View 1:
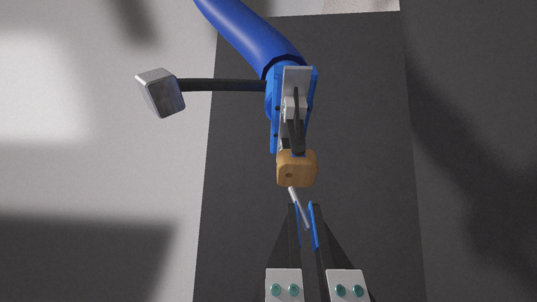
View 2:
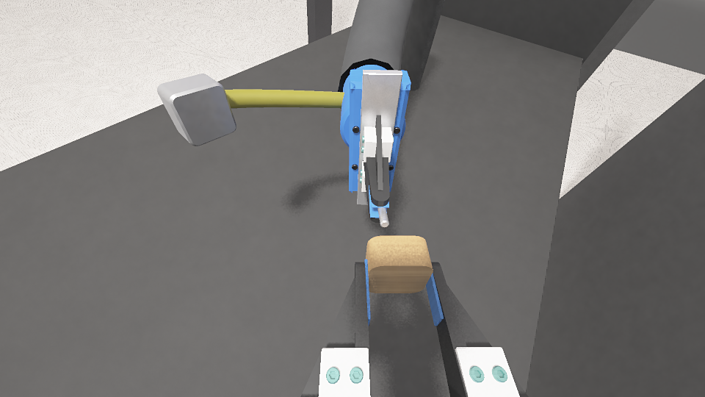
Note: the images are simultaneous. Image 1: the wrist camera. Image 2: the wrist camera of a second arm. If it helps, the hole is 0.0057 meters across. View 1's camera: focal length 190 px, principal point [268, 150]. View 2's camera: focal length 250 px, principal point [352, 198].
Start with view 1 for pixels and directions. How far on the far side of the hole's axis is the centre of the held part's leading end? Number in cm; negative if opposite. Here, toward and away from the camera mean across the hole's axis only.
-0.22

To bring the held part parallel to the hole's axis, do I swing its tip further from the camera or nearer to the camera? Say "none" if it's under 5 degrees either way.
none
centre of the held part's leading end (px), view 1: [290, 187]
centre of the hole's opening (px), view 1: [289, 175]
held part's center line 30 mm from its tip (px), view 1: [308, 228]
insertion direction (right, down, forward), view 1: [0.01, -0.71, 0.70]
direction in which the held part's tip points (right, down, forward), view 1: [-0.28, -0.69, 0.66]
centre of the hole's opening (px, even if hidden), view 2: [391, 244]
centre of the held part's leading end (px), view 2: [384, 224]
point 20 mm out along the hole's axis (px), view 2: [387, 213]
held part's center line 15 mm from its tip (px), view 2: [381, 209]
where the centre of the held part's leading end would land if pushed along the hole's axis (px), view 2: [387, 244]
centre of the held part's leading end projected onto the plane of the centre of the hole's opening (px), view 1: [289, 173]
